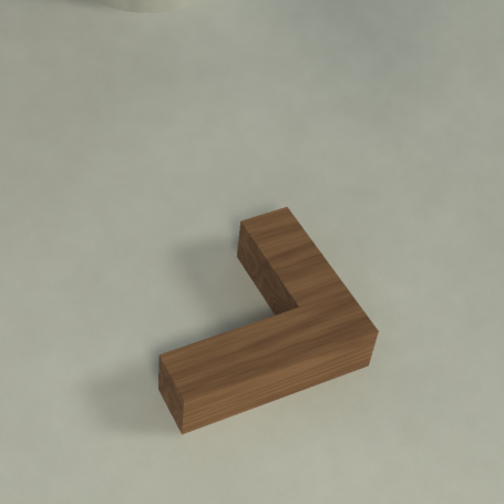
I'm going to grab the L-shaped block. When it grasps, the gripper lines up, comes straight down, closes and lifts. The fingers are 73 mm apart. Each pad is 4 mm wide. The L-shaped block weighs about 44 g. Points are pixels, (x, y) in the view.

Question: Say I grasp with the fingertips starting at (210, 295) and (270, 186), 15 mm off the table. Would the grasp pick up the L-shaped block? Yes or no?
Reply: No
